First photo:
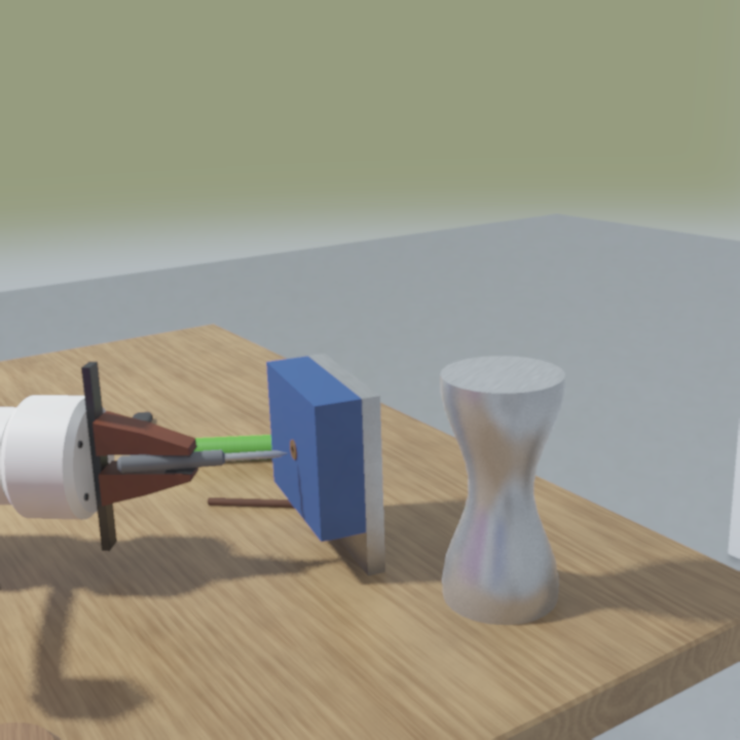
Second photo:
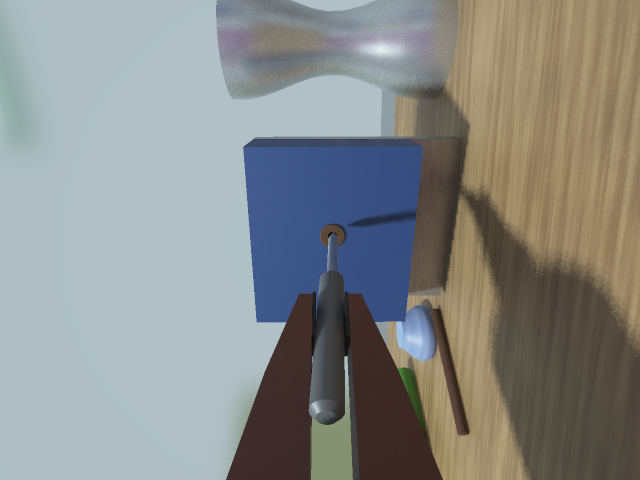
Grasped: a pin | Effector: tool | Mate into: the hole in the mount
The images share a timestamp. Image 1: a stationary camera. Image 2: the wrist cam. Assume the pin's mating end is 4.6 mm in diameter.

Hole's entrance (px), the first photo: (292, 450)
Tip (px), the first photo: (287, 453)
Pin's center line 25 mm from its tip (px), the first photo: (247, 456)
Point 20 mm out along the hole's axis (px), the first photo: (262, 455)
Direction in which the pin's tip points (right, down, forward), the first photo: [0.97, -0.04, 0.24]
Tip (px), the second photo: (333, 232)
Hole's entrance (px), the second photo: (332, 236)
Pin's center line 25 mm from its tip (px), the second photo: (332, 259)
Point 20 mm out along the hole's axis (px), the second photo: (334, 251)
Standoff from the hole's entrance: 4.5 mm
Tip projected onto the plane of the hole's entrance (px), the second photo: (333, 229)
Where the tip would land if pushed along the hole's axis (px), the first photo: (294, 452)
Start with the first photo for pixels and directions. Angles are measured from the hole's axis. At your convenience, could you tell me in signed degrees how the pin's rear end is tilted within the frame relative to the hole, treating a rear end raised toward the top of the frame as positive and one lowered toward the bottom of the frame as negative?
+6°
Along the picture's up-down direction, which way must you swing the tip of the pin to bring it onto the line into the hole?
Upward
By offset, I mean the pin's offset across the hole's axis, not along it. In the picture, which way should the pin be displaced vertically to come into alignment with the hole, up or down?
Up
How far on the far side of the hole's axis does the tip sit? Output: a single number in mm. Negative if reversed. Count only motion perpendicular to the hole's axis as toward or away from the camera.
-3.5
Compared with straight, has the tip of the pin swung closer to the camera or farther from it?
closer
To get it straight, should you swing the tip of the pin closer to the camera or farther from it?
farther
